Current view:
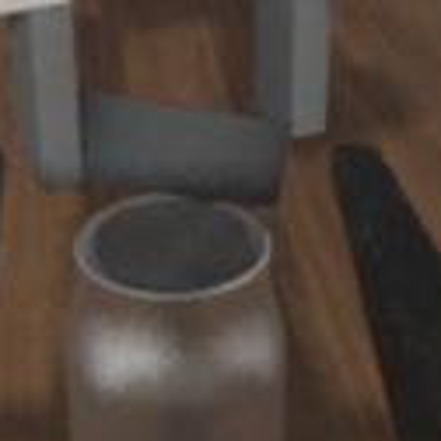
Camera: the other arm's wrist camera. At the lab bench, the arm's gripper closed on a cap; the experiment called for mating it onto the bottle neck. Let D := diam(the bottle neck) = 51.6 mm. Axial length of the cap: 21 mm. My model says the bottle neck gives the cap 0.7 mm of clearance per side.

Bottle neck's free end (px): (171, 239)
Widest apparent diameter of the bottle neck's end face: 188 px
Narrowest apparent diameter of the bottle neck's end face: 101 px
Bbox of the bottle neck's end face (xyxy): [78, 192, 266, 293]
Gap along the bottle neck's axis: 0.0164 m
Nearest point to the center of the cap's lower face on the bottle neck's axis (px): (170, 185)
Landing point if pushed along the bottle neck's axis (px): (171, 240)
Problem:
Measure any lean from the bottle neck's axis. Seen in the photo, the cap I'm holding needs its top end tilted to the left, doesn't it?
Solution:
Yes
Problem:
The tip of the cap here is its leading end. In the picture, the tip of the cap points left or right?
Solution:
left
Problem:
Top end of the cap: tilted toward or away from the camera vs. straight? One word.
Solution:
away
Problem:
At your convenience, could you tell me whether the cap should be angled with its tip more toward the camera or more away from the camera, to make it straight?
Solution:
Away
